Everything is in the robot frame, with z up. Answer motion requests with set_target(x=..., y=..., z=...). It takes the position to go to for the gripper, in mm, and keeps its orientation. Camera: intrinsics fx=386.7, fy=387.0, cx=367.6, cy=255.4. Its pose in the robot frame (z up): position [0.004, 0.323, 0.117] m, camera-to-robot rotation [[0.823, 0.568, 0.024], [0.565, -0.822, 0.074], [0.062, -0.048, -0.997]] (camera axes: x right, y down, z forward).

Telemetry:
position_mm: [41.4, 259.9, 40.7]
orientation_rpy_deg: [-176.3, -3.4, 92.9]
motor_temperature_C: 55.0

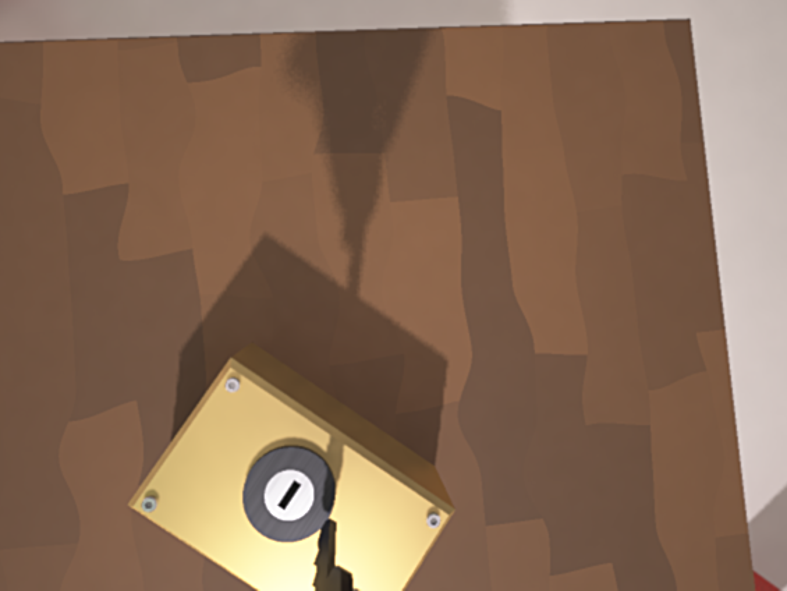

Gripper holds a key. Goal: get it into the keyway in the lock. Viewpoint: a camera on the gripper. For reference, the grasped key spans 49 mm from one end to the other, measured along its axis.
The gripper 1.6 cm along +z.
set_target(x=41.4, y=259.9, z=56.7)
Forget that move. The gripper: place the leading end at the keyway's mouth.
set_target(x=27.8, y=260.1, z=38.1)
